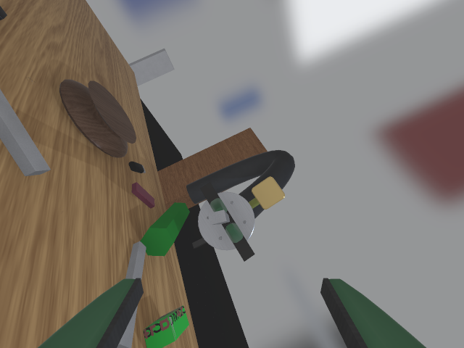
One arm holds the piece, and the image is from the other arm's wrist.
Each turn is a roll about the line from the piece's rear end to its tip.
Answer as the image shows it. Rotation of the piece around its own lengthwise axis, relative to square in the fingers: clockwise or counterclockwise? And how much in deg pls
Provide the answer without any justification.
19° clockwise
